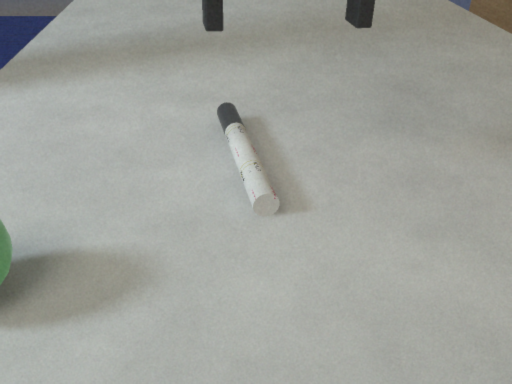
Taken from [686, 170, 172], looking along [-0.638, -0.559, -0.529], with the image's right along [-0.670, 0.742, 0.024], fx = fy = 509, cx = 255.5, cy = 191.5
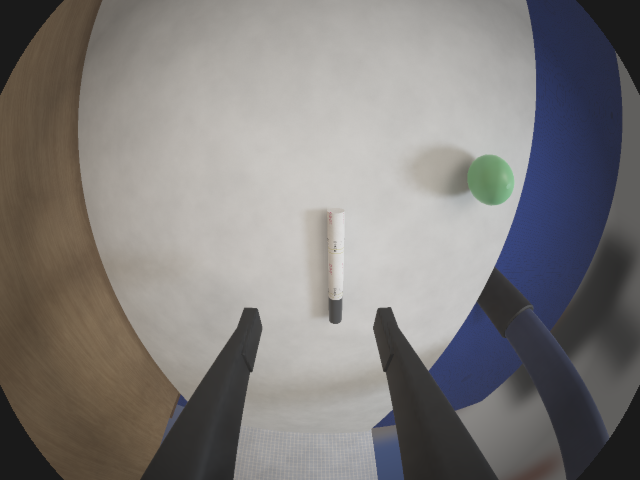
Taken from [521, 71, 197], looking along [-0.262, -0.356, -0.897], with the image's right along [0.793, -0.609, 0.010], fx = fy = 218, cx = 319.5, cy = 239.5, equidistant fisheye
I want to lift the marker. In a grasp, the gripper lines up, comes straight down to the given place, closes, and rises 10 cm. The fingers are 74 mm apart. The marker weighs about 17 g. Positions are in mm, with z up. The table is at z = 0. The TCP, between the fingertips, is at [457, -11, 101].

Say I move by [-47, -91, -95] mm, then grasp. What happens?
It's held firmly, and lifts cleanly.
